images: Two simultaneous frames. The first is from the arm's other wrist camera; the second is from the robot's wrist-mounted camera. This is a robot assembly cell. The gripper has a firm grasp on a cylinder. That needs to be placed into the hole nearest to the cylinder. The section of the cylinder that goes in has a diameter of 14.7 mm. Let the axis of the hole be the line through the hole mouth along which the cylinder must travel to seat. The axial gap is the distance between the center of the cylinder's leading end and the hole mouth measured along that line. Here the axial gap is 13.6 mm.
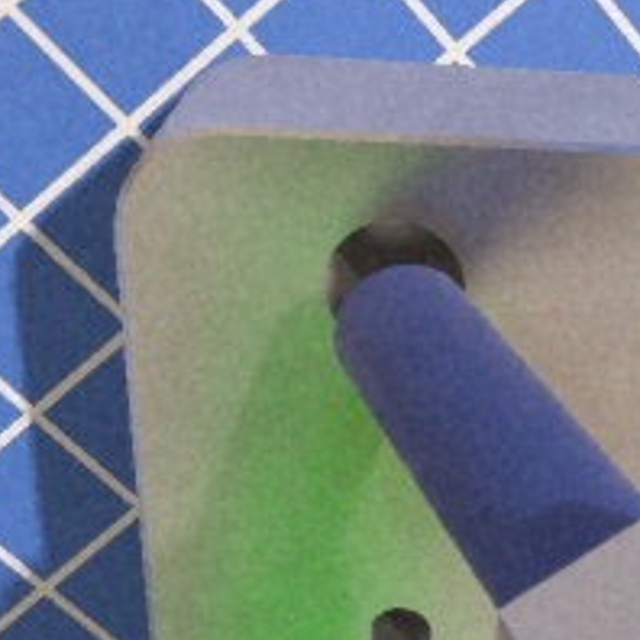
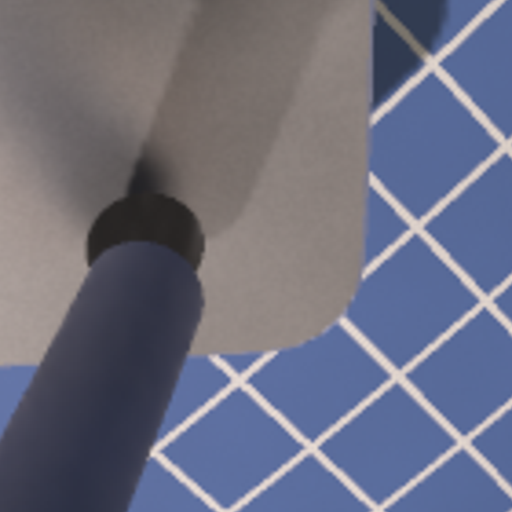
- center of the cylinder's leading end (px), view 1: (405, 332)
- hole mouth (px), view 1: (395, 288)
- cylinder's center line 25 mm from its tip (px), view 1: (478, 430)
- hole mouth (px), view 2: (145, 247)
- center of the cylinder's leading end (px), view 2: (143, 297)
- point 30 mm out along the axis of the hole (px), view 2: (169, 372)
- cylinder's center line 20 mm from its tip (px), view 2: (106, 380)
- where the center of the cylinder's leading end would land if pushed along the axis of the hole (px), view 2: (134, 245)
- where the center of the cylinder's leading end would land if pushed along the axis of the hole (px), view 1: (408, 291)
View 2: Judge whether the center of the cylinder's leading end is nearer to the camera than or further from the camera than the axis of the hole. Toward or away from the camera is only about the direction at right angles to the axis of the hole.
nearer
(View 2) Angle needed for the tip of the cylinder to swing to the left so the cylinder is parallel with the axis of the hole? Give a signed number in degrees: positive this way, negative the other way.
16
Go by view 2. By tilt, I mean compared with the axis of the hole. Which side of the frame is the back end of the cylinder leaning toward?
Left
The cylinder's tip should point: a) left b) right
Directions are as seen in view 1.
b
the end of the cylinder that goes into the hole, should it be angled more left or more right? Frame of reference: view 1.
right
